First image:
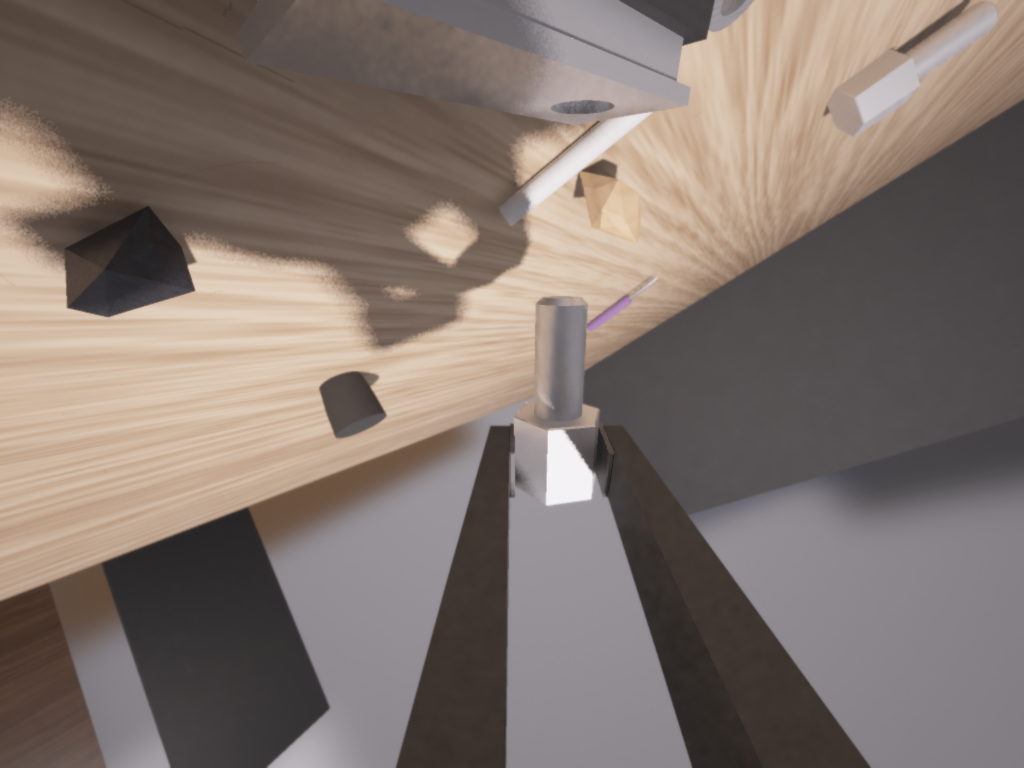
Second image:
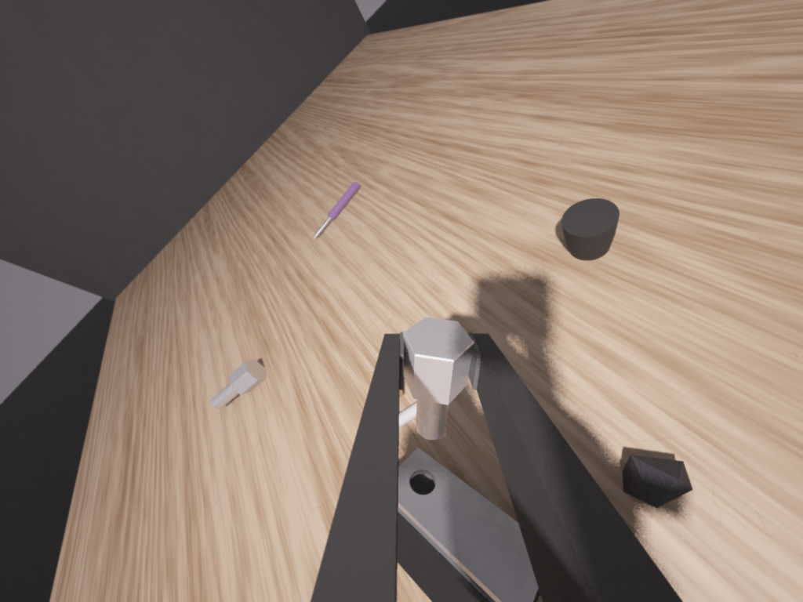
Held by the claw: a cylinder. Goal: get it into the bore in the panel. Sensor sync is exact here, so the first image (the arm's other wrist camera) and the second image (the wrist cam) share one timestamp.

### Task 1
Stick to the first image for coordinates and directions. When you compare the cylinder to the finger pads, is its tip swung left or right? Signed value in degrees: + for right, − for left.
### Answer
0
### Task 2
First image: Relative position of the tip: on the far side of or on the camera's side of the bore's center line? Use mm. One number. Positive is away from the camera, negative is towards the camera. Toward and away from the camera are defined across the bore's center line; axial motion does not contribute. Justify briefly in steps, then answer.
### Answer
The first image: tip at [561, 297], bore at [582, 107]
The second image: tip at [430, 427], bore at [422, 481]
Let g be the gap along the axis, d the offset away from the first image's camera, and s the offset to the right in the first image
s ≈ -2.2 mm
In the first image it looks 44.8 mm out along the axis: 0.98 g + 0.17 d = 44.8
In the second image it looks 24.3 mm out along the axis: 0.58 g + 0.79 d - 0.19 s = 24.3
Solving: g = 46.4 mm, d = -3.8 mm
Answer: -3.8
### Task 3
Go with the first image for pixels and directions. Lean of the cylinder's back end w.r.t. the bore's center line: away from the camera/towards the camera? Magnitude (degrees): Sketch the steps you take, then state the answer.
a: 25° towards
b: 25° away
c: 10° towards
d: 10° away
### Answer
Tip at [561, 297]
50 mm back along its center line: [556, 450]
If it were straight, that would be at [553, 437]
The difference has a component of 14.8 px towards the camera
At about 1.7 px/mm, that's 14.8 / 1.7 = 8.7 mm
Its back end leans asin(8.7 / 50) = 10° that way, so its tip points away from the camera
Answer: c
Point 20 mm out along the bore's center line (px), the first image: [576, 198]
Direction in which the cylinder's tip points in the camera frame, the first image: [0.00, -0.96, -0.29]
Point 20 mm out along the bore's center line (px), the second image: [423, 457]
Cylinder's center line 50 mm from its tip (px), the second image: [436, 357]
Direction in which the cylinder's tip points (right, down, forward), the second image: [0.00, 0.84, 0.54]
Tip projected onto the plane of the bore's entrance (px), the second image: [427, 487]
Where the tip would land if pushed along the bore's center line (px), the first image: [573, 104]
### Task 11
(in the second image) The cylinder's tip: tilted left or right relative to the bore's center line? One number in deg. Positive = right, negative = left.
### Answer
-1
